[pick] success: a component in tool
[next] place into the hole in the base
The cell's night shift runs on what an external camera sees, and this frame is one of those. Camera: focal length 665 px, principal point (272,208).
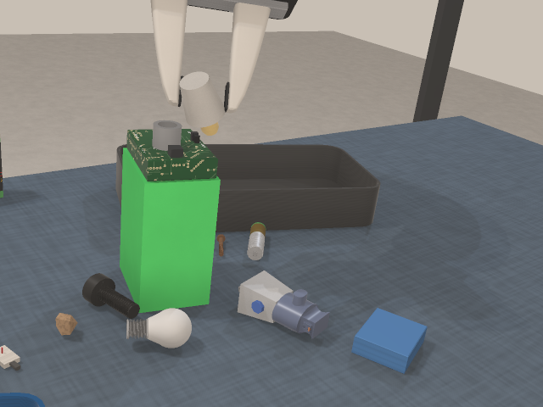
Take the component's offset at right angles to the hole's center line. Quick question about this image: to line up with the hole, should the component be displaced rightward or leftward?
It should be displaced leftward.
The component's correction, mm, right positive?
-30.9 mm
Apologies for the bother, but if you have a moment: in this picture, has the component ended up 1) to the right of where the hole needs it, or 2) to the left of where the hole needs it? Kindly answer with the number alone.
1
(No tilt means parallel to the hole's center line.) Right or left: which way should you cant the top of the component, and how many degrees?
Right, 19 degrees
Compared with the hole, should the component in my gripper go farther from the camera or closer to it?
It should go farther from the camera.
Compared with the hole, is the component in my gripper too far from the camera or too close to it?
It's too close to the camera.
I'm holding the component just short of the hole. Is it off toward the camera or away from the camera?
It's off toward the camera.
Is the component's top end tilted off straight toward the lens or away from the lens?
Toward the lens, 20 degrees.
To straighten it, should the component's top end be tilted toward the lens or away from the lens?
Away from the lens, 20 degrees.
